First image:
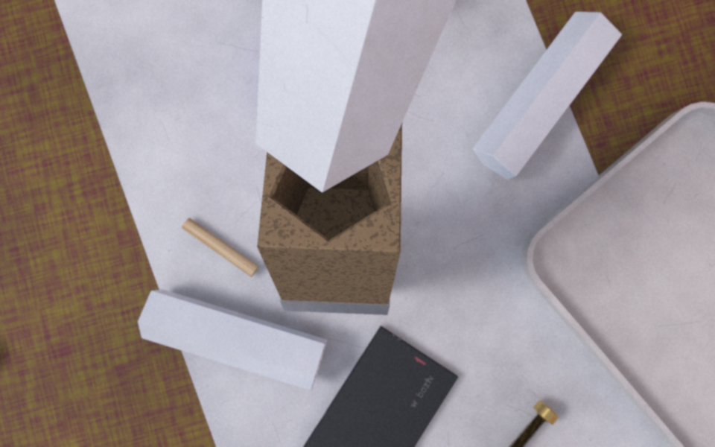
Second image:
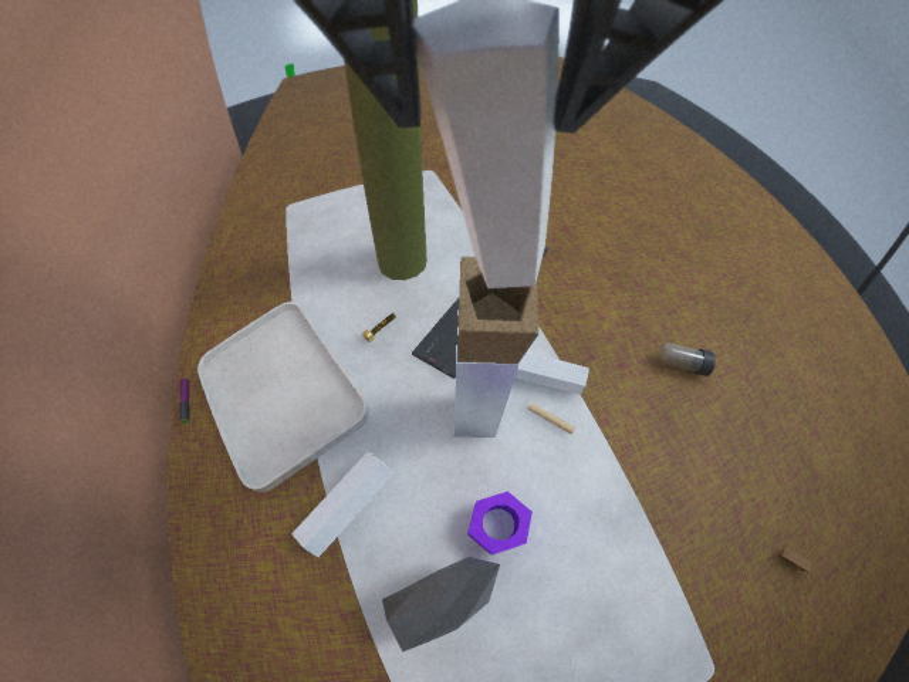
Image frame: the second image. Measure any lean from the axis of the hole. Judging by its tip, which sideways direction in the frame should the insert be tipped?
Left

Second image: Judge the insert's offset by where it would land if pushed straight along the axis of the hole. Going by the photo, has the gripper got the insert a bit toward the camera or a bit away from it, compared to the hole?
A bit away from the camera, 1.5 mm.

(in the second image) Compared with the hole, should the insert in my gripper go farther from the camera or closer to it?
It should go closer to the camera.

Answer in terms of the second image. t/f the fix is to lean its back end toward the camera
false

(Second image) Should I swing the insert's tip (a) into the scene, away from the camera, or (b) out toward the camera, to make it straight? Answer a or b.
b

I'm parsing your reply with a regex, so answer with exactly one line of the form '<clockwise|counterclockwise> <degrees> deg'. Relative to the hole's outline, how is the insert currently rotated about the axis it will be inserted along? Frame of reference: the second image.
counterclockwise 2 deg

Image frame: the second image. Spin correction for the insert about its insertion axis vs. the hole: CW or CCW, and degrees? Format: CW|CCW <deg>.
CW 2

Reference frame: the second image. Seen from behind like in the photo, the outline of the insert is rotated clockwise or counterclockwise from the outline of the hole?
counterclockwise
